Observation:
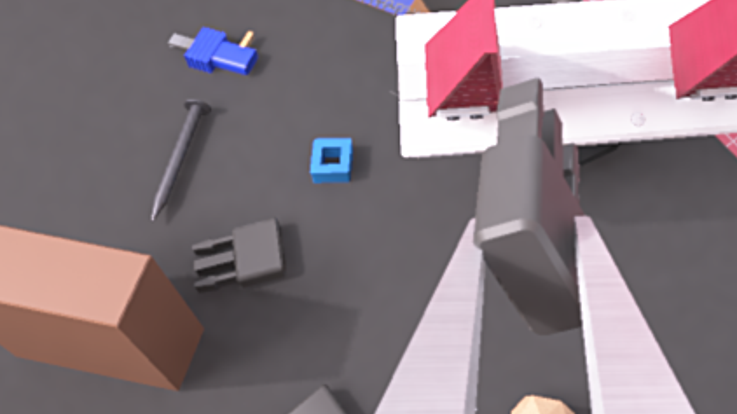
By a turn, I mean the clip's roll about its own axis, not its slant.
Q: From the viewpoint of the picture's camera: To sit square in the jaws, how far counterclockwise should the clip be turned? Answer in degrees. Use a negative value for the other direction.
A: -23
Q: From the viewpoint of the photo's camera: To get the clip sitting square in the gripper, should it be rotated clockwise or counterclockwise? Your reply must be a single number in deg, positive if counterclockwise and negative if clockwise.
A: -23
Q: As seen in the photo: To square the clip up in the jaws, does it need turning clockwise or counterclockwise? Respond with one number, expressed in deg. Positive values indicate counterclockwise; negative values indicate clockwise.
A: -23
